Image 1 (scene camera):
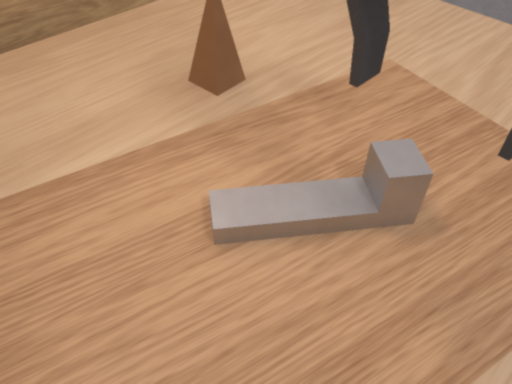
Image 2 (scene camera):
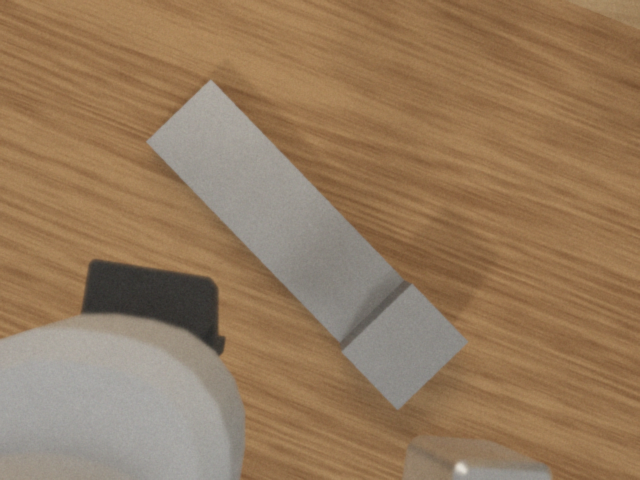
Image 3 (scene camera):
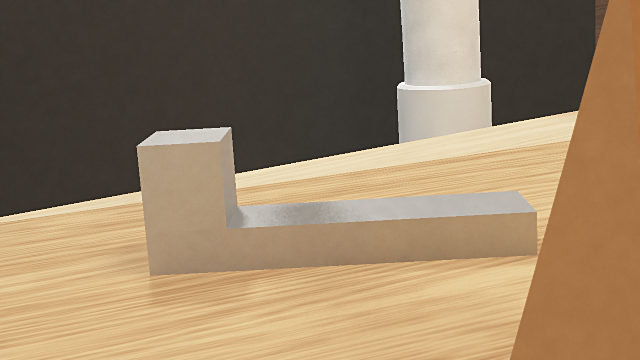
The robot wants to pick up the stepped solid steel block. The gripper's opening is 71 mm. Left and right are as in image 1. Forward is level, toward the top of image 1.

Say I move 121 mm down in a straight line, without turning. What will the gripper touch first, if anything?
Nothing
